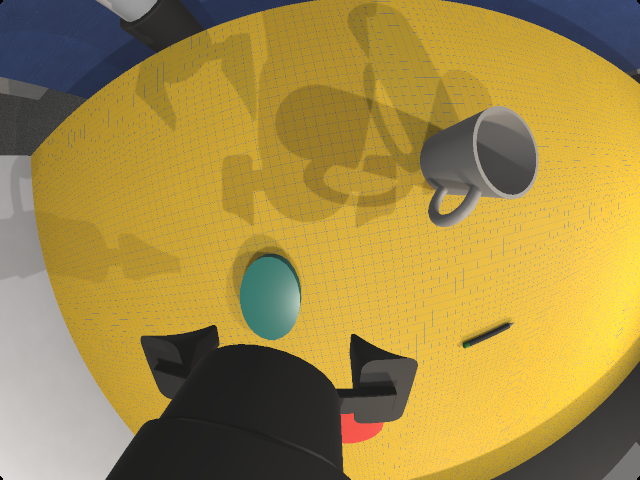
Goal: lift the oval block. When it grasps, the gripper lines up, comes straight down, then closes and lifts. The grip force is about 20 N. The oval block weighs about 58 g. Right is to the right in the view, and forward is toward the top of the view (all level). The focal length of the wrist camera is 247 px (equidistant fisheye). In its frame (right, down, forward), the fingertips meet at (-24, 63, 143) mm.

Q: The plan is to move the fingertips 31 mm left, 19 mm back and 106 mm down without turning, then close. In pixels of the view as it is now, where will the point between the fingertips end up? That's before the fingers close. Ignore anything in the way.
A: (270, 298)

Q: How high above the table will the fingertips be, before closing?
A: 5 mm

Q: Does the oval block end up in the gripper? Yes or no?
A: Yes
